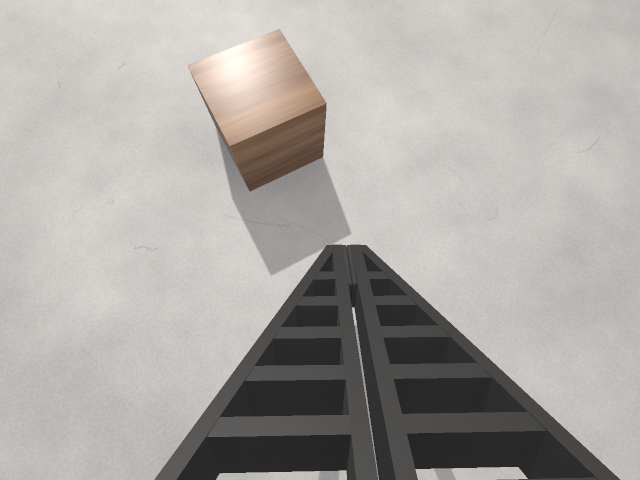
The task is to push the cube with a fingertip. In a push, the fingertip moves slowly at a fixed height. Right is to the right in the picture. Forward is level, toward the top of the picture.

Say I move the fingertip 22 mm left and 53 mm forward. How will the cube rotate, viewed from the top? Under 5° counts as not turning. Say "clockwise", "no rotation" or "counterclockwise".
counterclockwise
